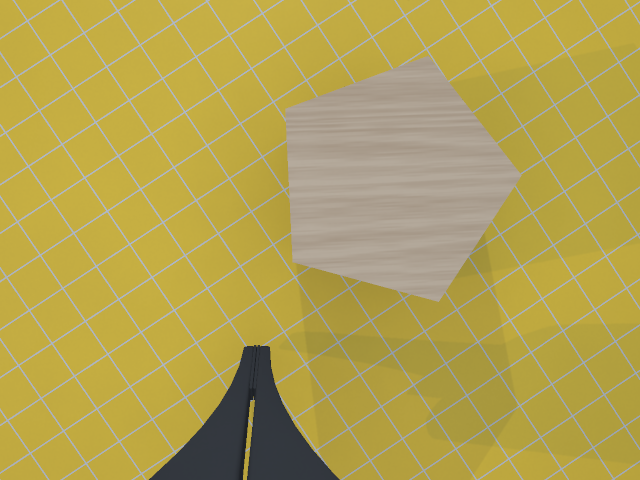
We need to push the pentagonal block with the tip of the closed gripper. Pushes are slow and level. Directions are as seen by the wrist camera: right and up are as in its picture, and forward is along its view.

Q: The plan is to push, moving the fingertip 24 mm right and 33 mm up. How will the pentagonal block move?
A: It slides along with almost no turn.

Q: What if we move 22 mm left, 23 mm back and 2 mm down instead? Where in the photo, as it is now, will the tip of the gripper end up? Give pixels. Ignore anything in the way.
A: (152, 379)
